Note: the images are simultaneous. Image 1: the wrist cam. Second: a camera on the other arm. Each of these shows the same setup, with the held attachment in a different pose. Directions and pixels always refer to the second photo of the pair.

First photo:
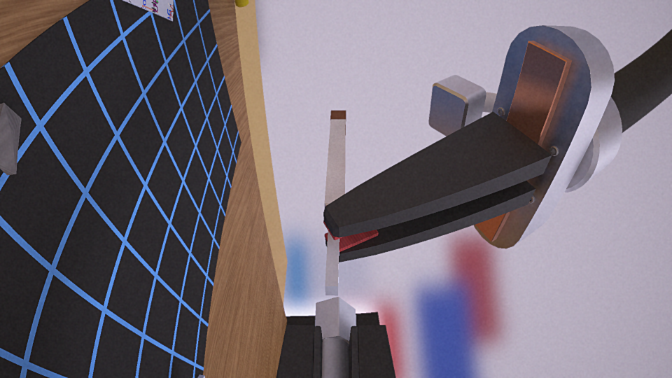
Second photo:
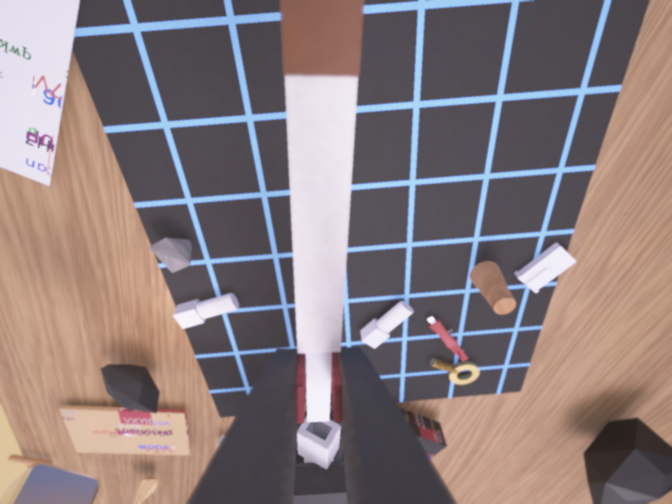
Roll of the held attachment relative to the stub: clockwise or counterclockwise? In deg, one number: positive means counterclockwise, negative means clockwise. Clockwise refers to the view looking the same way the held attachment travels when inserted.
32
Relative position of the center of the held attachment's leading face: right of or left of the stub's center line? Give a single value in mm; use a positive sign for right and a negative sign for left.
0.3
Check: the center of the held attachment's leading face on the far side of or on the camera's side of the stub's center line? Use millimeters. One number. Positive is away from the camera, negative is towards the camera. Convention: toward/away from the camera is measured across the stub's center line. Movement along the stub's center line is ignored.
-1.7
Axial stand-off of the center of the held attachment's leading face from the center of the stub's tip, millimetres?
5.6 mm

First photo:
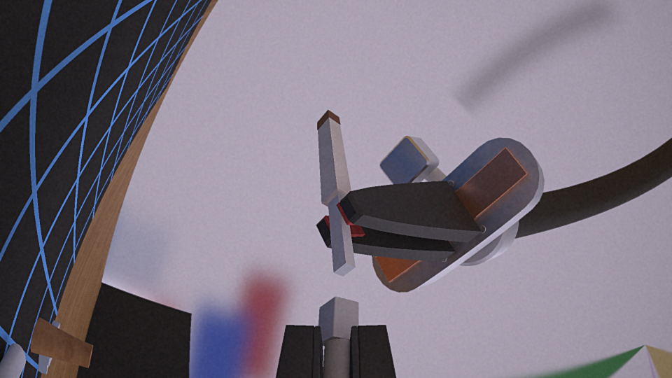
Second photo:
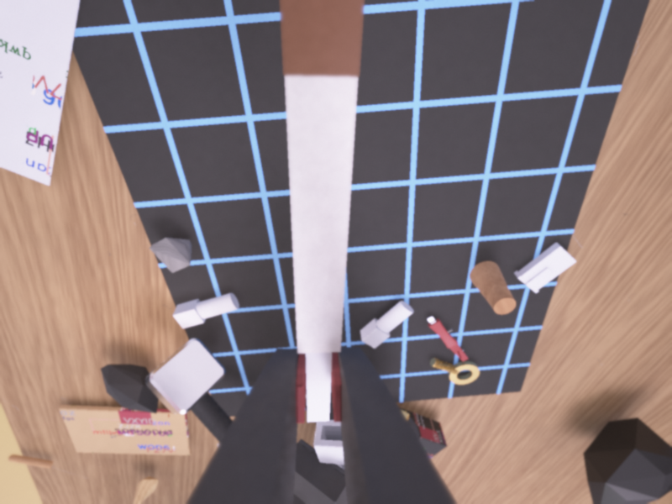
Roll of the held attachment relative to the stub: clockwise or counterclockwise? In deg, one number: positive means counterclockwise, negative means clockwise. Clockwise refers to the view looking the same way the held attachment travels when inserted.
10
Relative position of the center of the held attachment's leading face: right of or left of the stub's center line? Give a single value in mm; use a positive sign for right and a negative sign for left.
4.7
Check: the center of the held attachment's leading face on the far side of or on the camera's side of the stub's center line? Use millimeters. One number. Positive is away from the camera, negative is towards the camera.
0.2
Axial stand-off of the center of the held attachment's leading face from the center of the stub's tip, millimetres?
11.7 mm

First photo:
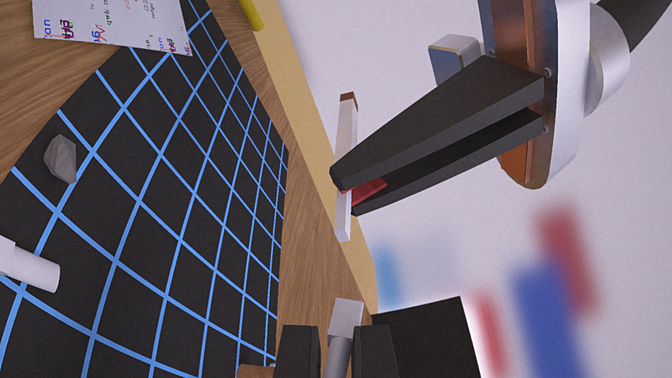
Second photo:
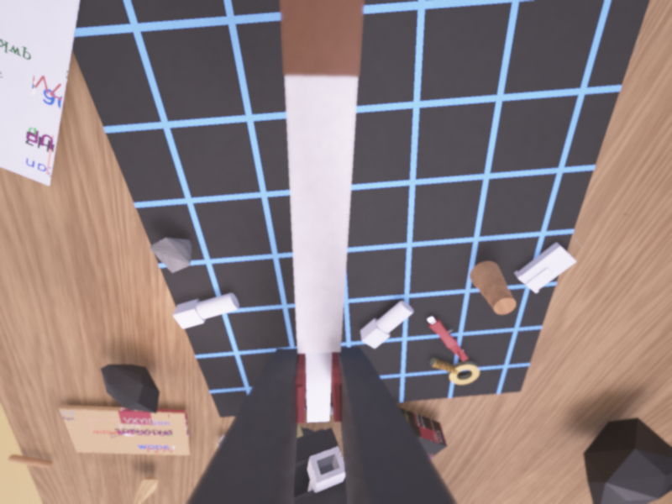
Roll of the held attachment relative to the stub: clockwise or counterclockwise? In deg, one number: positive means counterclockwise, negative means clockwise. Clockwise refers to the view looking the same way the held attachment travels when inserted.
-17
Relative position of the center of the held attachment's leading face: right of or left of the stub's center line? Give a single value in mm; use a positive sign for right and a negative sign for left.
3.8
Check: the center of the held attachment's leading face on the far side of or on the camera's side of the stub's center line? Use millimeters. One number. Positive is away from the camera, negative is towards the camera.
-2.6
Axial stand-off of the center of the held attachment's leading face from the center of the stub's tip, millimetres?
28.6 mm

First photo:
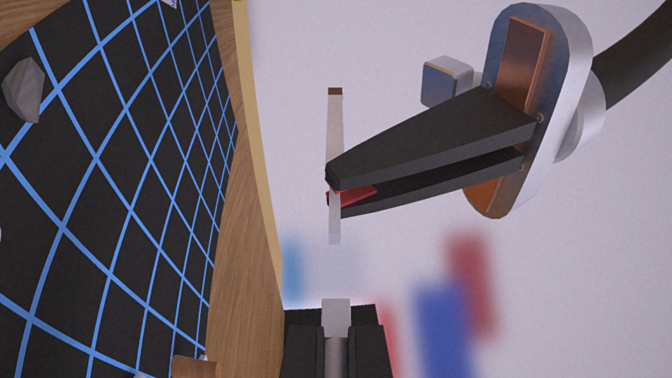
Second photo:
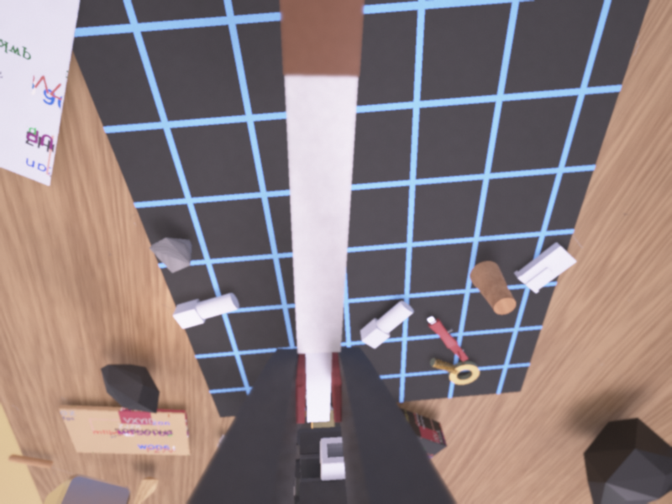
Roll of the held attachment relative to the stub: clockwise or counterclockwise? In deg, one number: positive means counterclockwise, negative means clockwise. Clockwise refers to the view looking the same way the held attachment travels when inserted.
0
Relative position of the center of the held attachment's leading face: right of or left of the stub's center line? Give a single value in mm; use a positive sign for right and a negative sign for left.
6.9
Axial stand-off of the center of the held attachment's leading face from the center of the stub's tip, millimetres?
23.3 mm

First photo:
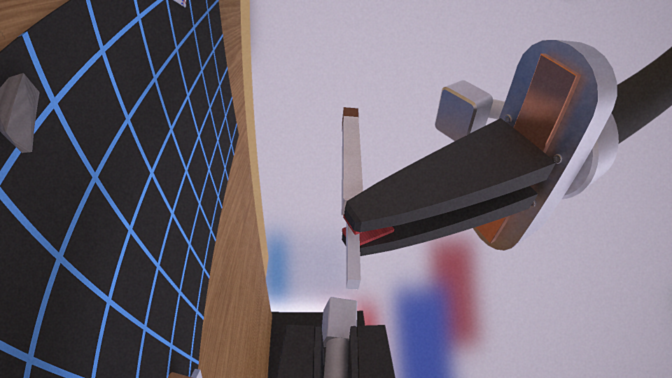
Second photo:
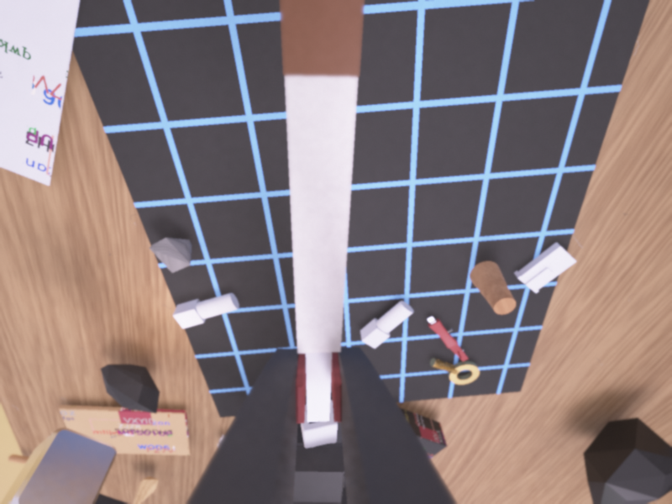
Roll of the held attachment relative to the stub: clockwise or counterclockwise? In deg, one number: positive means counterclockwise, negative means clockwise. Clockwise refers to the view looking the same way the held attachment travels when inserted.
-9
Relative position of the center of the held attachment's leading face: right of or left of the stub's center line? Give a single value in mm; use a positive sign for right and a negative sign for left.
0.0
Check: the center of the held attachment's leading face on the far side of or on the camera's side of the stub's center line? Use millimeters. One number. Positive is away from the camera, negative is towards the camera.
4.6
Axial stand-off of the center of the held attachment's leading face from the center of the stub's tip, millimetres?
8.3 mm
